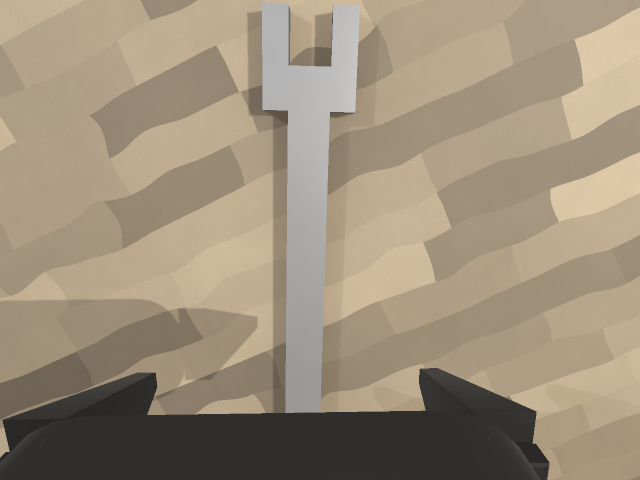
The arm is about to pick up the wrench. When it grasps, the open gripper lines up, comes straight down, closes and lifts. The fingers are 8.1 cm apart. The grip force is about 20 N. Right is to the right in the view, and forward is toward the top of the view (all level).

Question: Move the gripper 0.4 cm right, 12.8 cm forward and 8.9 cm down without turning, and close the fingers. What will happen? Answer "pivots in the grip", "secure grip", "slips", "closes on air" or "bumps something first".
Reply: pivots in the grip

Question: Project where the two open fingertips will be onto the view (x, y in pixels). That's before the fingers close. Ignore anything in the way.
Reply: (213, 9) and (395, 6)
